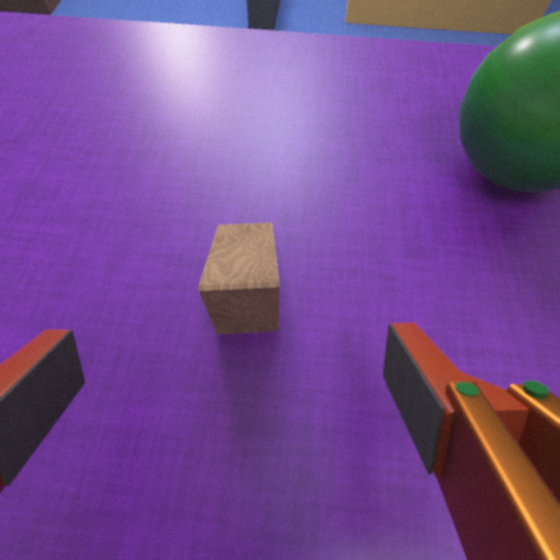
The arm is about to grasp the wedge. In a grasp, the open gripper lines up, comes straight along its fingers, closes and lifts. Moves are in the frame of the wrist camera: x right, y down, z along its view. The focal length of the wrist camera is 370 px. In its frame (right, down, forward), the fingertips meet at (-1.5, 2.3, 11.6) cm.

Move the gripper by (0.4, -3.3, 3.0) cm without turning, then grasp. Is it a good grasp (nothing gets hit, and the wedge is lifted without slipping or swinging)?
Yes

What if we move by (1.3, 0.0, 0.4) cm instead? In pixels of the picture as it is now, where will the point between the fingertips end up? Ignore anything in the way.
(276, 351)
